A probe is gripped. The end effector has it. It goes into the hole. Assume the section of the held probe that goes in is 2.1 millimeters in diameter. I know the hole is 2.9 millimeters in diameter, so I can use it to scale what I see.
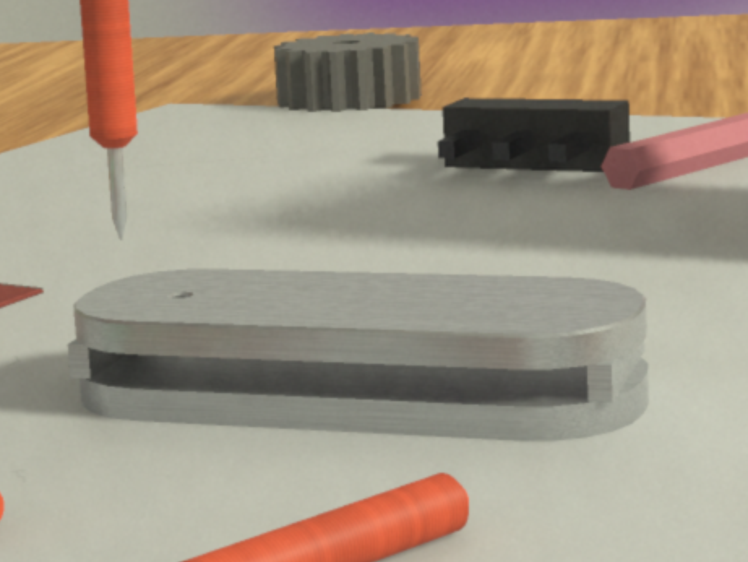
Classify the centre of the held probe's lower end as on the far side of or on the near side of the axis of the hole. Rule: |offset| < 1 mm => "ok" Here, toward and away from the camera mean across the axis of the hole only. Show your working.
Tip at (121, 239), hole at (180, 295)
Gap along the axis ≈ 7.6 mm
Pushed straight in, it lands at (125, 293)
Its miss has a component of 5.9 px to the far side
Scale that way ≈ 1.73 px/mm
Offset = 5.9 / 1.73 = 3.4 mm
=> far side
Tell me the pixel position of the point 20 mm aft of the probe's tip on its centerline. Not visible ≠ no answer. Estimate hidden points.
(110, 96)
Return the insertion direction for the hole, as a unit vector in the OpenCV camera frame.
[0.06, 0.98, 0.20]
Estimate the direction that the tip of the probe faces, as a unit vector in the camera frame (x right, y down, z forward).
[0.05, 0.98, 0.20]
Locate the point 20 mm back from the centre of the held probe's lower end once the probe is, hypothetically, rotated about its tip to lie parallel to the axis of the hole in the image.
(109, 96)
